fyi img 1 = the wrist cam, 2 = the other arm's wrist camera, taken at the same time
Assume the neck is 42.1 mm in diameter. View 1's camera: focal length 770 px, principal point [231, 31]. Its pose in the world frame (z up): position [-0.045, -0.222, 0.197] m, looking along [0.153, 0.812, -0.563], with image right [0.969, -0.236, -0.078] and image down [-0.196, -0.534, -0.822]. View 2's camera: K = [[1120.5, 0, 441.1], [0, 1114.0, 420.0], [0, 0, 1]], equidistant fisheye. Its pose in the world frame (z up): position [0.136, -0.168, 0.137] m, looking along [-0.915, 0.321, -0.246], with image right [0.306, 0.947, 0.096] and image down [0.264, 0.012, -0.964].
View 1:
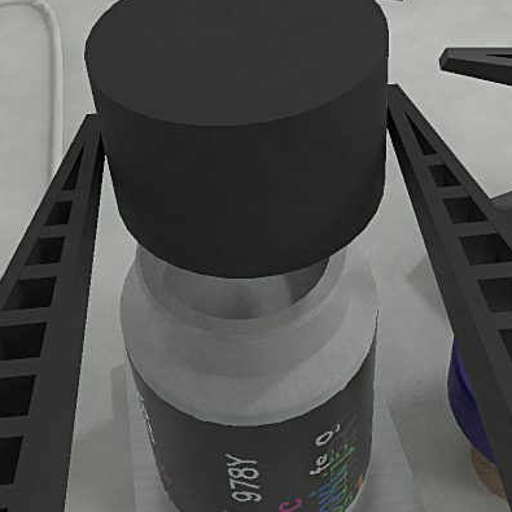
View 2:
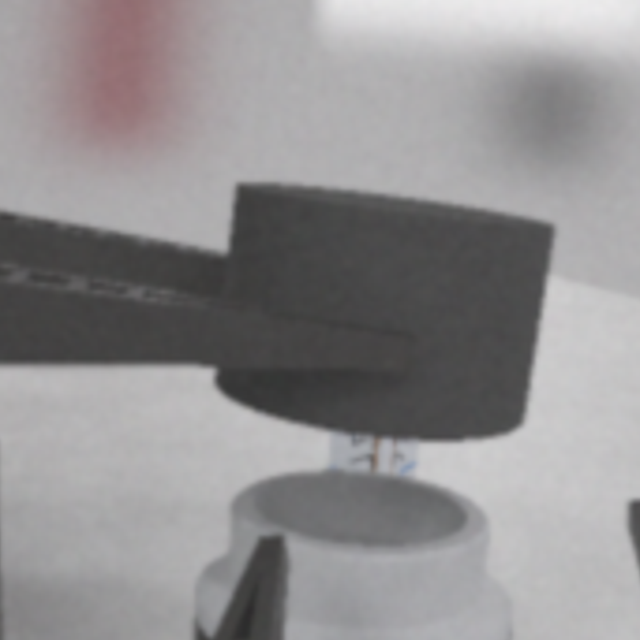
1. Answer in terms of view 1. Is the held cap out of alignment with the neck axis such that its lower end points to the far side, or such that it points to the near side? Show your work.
Lower end at [249, 172]
30 mm back along its center line: [235, 32]
If it were straight, that would be at [236, 37]
The difference has a component of 5.0 px to the far side
At about 3.56 px/mm, that's 5.0 / 3.56 = 1.4 mm
Its top leans asin(1.4 / 30) = 3° that way, so its lower end points to the near side
So: near side
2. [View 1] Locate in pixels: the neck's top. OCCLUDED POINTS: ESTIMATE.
[242, 242]
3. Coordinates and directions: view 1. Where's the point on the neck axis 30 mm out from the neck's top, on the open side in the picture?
[229, 126]
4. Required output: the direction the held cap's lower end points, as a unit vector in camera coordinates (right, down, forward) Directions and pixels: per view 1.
[0.09, 0.85, 0.52]
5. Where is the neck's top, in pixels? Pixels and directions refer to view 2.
[361, 507]
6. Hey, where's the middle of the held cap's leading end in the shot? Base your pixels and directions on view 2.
[369, 397]
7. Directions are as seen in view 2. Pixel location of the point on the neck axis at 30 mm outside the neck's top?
[376, 324]
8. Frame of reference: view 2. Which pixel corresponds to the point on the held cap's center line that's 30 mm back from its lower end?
[395, 205]
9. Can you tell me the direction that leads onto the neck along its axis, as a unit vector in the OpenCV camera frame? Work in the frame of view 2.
[-0.10, 0.96, 0.25]
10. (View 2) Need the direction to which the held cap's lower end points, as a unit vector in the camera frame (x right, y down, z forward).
[-0.14, 0.96, 0.23]
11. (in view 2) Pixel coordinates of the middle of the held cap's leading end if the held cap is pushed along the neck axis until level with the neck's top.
[360, 512]
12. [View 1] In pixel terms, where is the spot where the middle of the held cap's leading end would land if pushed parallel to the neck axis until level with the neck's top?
[255, 242]
